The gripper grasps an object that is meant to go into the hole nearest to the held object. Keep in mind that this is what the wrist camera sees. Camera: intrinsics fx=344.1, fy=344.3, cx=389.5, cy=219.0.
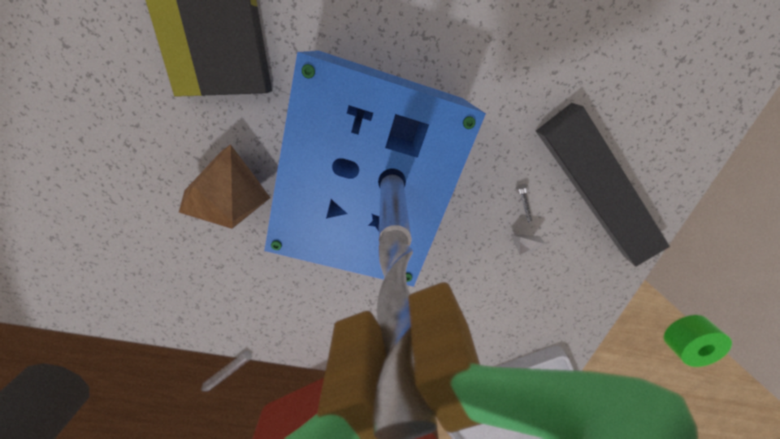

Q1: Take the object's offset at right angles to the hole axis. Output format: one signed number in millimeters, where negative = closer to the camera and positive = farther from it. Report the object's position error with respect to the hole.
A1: 2
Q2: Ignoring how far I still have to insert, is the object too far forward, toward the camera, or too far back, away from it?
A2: It's too far back.
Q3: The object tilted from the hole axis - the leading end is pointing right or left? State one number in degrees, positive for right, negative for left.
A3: 0
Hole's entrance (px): (392, 181)
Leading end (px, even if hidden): (392, 185)
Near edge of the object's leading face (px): (391, 176)
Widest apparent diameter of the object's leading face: 19 px
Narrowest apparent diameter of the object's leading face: 18 px
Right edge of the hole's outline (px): (406, 180)
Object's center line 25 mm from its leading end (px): (393, 208)
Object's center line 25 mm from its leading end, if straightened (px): (393, 208)
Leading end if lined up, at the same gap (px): (392, 181)
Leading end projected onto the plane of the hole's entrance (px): (392, 185)
